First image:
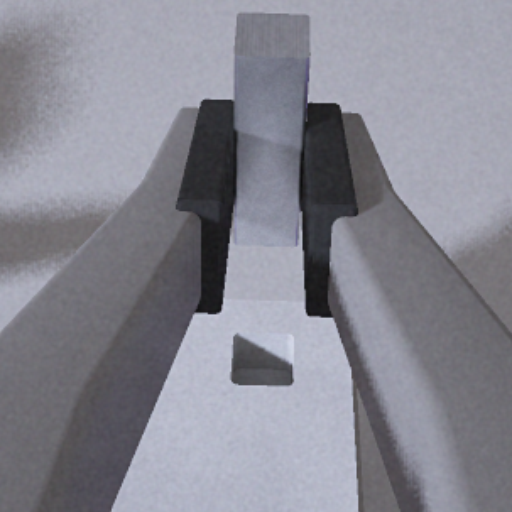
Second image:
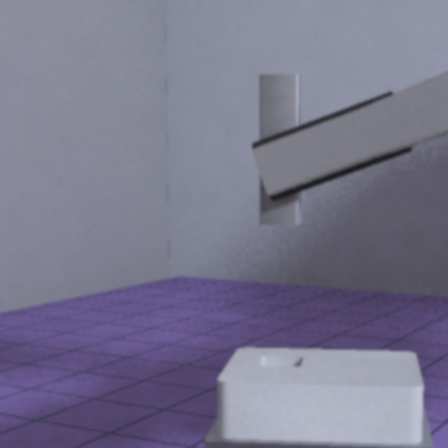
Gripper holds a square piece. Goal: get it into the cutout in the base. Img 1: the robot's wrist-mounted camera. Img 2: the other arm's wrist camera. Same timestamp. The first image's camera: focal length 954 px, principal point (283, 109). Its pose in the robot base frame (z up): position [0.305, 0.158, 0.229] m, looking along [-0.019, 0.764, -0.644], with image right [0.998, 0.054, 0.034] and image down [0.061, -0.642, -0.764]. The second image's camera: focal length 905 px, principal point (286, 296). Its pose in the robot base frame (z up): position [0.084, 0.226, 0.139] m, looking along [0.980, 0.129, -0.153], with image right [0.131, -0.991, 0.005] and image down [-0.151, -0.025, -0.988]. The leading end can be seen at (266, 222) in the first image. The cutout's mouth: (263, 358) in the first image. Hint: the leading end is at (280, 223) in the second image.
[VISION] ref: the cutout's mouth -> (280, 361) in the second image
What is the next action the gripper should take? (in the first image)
It's lined up and straight, so push it straight in.
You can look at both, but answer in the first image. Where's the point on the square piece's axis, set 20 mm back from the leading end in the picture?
(270, 121)
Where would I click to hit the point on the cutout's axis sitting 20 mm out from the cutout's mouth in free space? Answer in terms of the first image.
(265, 283)
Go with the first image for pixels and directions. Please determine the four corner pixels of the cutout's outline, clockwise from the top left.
(233, 331), (294, 333), (294, 386), (230, 384)
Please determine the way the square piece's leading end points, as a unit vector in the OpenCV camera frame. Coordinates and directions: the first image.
[-0.03, 0.76, 0.64]
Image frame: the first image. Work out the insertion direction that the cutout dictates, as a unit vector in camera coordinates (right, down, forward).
[-0.03, 0.76, 0.64]
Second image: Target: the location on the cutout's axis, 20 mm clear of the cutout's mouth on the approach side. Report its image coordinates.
(280, 281)
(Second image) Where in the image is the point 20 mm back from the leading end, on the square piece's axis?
(280, 139)
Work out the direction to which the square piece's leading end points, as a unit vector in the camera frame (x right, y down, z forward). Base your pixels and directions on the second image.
[0.00, 0.99, 0.15]
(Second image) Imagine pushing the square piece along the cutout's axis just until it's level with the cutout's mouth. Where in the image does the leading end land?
(280, 361)
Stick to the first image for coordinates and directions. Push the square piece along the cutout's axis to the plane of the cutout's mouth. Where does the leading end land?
(262, 358)
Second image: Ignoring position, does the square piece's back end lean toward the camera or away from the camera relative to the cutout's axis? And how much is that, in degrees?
0 degrees
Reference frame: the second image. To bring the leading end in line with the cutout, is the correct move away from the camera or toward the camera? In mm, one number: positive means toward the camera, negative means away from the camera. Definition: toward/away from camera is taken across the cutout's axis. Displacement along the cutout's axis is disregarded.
-0.1
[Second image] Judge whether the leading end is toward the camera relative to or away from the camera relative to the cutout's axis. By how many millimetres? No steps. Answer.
0.1 mm toward
